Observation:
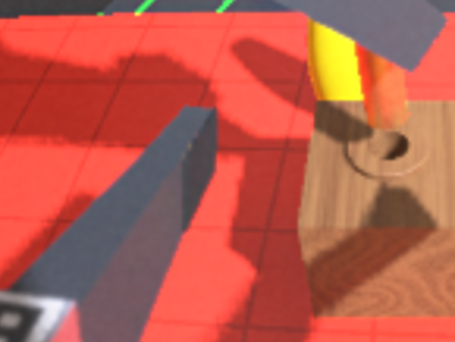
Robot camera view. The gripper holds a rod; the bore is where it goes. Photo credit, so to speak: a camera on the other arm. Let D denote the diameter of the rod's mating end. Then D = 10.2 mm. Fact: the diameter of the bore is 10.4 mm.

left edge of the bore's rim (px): (367, 146)
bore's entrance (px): (388, 145)
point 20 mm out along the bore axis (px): (385, 82)
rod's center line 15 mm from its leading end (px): (380, 70)
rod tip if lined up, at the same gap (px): (386, 114)
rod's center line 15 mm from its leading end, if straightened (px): (385, 69)
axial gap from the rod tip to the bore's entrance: 10 mm
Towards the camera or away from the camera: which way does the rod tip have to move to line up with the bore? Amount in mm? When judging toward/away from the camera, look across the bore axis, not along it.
away, 2 mm
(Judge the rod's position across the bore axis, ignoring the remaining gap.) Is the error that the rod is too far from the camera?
No
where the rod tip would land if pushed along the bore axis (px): (389, 150)
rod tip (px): (387, 119)
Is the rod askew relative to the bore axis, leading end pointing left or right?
right
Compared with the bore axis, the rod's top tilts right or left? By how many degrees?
left, 4 deg
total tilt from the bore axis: 4 deg
